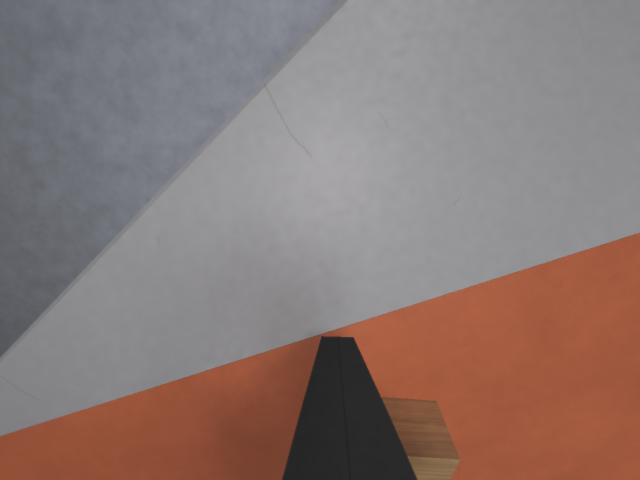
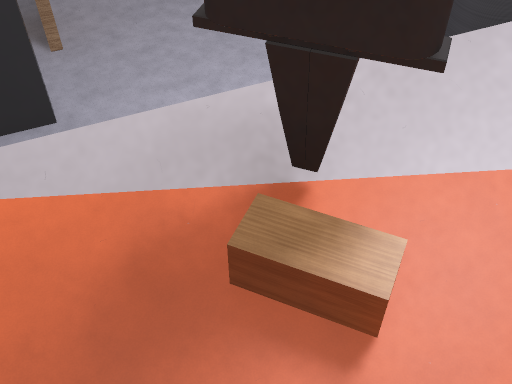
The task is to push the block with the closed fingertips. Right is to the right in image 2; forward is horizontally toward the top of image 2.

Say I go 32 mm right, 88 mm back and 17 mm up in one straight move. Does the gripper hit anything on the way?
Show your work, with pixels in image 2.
Path of the gripper's tip: (306, 166) to (404, 287)
Height above the table: 10 mm to 26 mm
After 57 mm, a finger hits the block at (339, 218).
Answer: Yes.
